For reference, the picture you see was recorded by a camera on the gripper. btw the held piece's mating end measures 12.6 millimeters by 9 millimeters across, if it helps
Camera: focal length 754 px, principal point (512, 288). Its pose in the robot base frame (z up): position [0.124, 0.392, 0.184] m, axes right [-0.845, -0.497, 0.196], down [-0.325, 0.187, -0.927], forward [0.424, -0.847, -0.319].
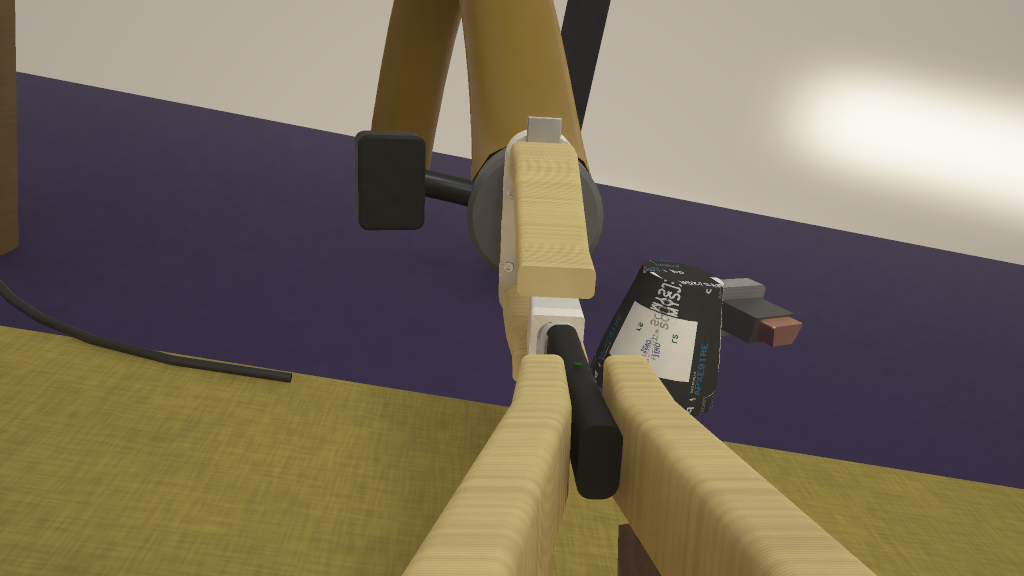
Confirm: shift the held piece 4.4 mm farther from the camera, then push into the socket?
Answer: No. Tilt the held piece's rear end 4° left, pivoting on its tip. Then make that move, and push it straight in.
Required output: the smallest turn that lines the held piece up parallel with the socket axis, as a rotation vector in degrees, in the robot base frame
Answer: [-1, 0, -4]
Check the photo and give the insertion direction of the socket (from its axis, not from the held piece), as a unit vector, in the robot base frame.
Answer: [0.50, -0.86, -0.04]
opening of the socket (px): (556, 347)
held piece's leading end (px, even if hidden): (557, 344)
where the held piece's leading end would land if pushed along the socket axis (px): (555, 331)
